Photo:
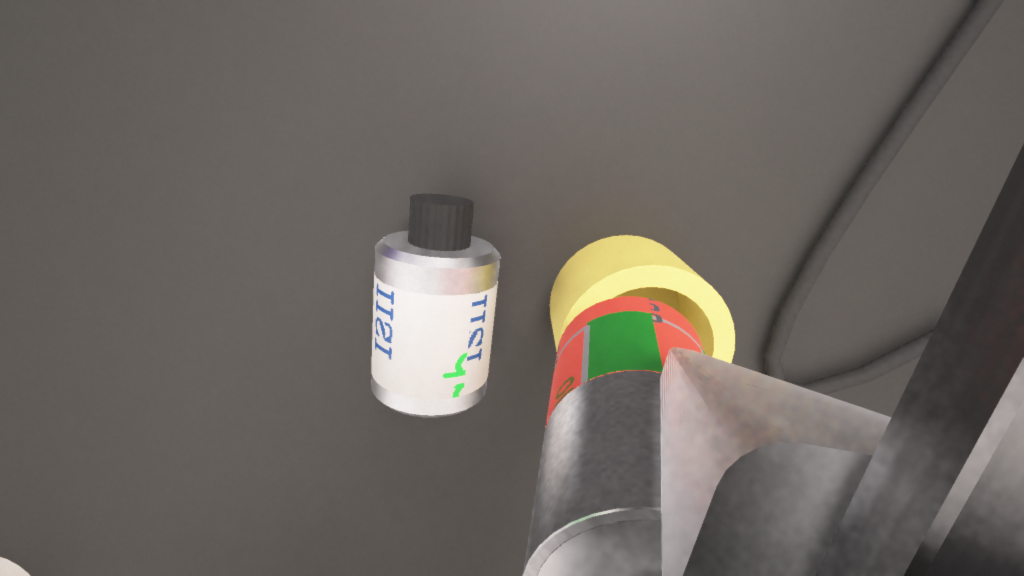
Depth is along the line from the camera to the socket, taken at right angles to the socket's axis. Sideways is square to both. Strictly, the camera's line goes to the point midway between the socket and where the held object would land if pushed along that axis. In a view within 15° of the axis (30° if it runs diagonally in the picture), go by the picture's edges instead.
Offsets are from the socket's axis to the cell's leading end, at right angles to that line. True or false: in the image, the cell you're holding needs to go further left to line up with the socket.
False

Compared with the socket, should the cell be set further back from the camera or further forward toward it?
Further back

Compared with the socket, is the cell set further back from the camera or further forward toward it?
Further forward

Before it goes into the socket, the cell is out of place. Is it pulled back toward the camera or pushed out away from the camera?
Pulled back

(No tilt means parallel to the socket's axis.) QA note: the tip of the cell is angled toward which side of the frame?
Right
